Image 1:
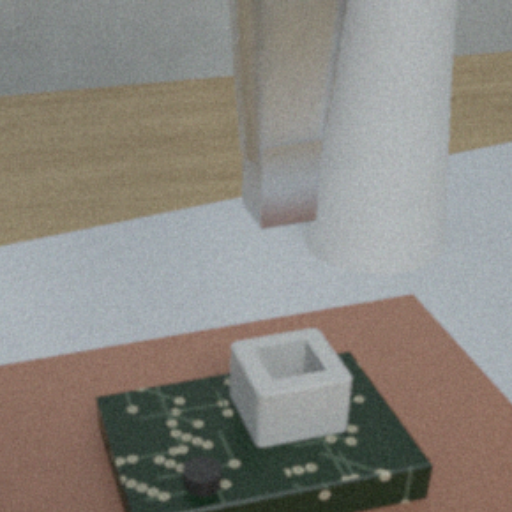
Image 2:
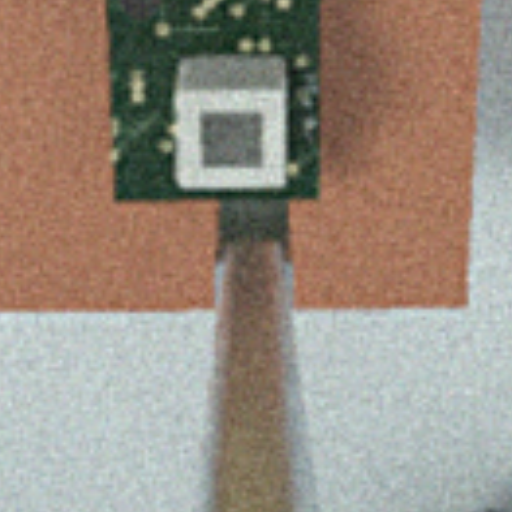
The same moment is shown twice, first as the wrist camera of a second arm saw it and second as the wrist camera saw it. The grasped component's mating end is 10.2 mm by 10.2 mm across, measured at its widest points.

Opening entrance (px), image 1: [289, 359]
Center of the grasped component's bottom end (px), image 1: [278, 213]
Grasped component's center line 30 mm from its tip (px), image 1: [286, 38]
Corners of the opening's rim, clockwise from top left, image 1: [254, 348], [306, 339], [326, 370], [272, 380]
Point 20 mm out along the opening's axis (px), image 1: [295, 269]
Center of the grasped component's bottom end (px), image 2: [253, 231]
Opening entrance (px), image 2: [231, 139]
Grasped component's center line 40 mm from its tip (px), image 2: [255, 447]
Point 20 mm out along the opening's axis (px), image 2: [229, 206]
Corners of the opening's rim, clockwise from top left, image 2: [199, 111], [262, 111], [263, 167], [200, 168]
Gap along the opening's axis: 29.9 mm
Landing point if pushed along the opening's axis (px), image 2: [252, 127]
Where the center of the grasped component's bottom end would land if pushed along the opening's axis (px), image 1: [272, 351]
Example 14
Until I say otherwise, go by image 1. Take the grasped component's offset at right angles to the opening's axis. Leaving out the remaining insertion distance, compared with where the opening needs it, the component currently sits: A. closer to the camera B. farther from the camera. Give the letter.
B
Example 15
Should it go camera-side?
Yes.
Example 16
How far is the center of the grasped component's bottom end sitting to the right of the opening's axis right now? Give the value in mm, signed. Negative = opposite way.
-3.5
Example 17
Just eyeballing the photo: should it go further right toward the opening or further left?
It should go further right.
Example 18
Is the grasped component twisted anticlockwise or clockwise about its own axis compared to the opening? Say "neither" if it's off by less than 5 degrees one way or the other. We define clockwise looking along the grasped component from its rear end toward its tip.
neither
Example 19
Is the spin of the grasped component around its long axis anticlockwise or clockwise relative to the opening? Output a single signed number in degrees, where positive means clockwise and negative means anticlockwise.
0
